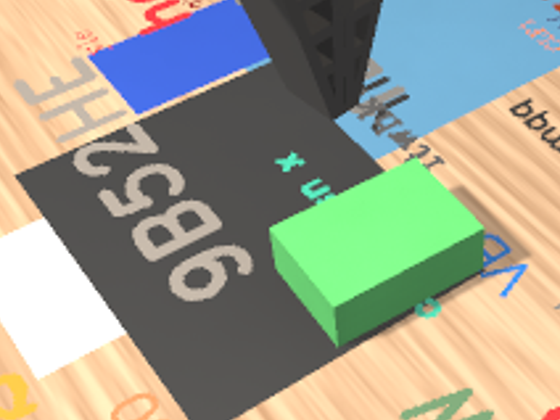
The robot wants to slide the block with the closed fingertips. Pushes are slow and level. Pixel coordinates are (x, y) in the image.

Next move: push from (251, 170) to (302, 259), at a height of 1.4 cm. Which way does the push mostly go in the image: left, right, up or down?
down

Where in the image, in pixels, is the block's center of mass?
(378, 248)

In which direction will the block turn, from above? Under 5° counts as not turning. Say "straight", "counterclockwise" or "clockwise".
counterclockwise
